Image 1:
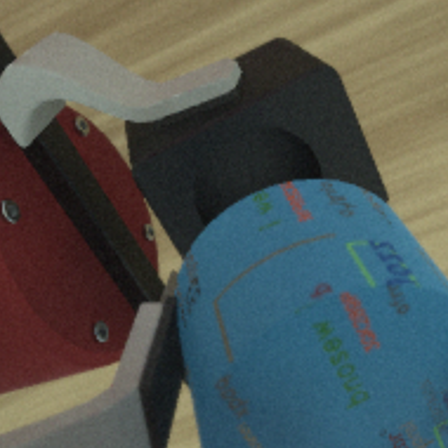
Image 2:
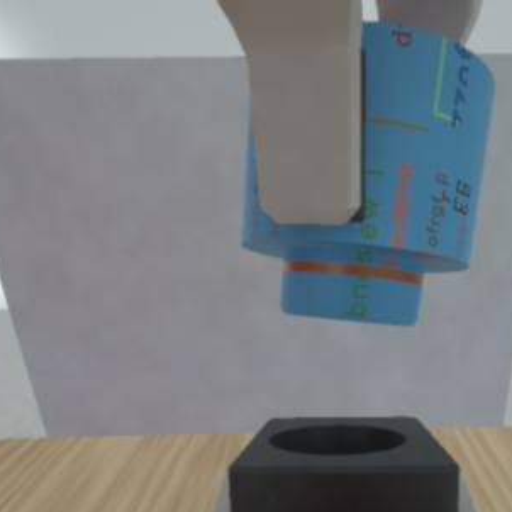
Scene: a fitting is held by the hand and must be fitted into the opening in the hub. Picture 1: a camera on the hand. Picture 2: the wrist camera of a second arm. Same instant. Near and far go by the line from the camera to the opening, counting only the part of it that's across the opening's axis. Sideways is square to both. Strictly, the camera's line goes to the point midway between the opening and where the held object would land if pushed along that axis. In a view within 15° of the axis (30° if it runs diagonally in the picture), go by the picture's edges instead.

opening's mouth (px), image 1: (259, 189)
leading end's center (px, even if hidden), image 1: (281, 252)
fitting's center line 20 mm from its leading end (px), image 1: (315, 326)
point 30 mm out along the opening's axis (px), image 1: (301, 256)
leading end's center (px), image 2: (348, 319)
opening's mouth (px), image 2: (337, 438)
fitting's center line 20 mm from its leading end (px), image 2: (360, 201)
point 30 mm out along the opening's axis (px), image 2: (335, 276)
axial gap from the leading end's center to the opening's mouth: 22 mm
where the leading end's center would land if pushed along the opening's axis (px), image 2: (349, 440)
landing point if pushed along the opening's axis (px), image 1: (254, 203)

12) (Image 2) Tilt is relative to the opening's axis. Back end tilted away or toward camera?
toward

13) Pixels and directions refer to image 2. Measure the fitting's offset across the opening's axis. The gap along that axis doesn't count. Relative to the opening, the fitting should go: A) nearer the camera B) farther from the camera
B

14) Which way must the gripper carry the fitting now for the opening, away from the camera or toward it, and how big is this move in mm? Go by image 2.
Away from the camera, 2 mm.

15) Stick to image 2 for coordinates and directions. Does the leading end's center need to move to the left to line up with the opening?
yes

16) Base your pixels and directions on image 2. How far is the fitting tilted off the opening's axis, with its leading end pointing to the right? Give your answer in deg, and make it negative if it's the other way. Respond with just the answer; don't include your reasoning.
-6

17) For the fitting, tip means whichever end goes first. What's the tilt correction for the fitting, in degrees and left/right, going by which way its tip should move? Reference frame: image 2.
6° right
